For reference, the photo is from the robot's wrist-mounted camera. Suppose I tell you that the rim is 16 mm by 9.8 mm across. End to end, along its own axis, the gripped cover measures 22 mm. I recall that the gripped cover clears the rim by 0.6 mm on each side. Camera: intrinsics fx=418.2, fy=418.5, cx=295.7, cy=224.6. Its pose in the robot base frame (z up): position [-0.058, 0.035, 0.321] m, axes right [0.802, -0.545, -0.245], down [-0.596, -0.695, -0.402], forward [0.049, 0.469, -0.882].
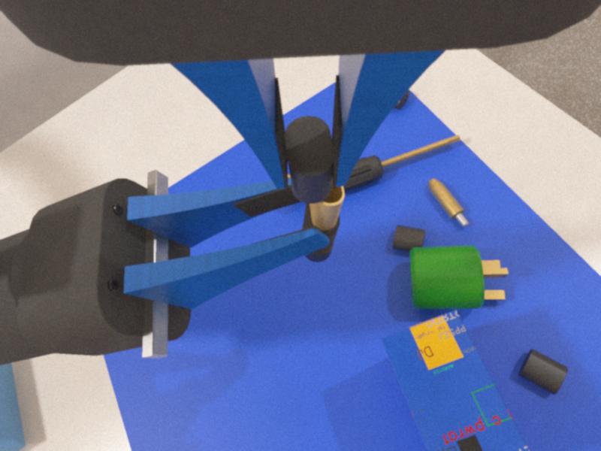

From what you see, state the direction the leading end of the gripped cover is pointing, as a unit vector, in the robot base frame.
[-0.11, 0.20, -0.97]
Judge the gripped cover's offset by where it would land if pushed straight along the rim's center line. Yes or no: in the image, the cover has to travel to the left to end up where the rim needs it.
No
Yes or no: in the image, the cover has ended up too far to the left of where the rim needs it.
Yes
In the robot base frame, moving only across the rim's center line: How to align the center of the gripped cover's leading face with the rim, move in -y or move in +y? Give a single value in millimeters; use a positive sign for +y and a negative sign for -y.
-3.5
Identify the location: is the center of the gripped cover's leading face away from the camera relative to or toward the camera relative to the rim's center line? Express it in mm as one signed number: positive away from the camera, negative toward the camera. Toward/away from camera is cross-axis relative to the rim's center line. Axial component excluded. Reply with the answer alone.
-1.6
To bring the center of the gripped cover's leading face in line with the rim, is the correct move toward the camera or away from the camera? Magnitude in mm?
away, 1.6 mm
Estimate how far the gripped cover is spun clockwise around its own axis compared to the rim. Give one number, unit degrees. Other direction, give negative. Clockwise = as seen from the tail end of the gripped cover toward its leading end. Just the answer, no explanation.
0.0
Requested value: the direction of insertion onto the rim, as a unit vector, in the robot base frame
[-0.22, 0.17, -0.96]
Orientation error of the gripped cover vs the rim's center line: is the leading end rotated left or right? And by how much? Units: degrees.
right, 3.8°
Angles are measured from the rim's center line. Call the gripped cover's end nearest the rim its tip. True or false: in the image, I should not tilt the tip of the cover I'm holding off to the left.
False
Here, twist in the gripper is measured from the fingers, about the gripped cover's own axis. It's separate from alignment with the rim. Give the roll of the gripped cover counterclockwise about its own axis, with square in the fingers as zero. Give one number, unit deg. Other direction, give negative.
5.6
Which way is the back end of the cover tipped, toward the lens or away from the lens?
Toward the lens
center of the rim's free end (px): x=328, y=185
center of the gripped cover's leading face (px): x=310, y=177
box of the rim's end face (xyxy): [313, 165, 344, 205]
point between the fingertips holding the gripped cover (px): x=309, y=167
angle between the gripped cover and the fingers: 0.0°
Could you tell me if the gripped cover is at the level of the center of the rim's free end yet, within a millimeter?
no
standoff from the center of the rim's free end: 6.0 mm
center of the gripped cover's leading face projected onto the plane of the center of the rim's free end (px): x=309, y=185
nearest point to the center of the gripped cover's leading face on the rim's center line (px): x=330, y=176
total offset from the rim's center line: 7.0 mm
